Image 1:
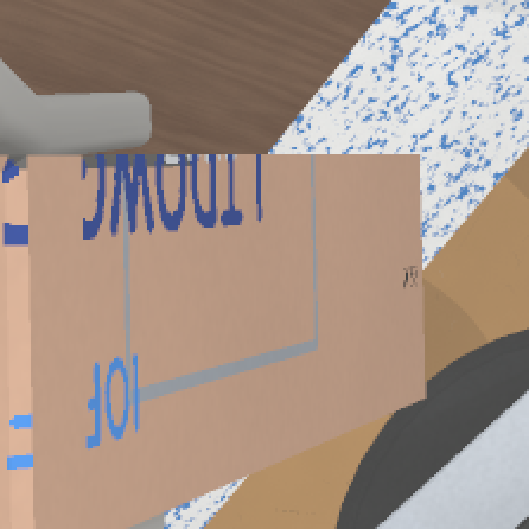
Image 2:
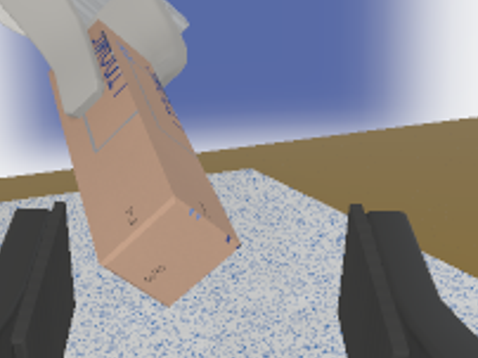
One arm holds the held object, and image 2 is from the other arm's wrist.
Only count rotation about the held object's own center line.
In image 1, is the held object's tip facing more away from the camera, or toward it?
away
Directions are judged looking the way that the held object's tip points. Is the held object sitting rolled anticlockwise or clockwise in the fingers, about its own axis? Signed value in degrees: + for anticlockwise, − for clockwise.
0
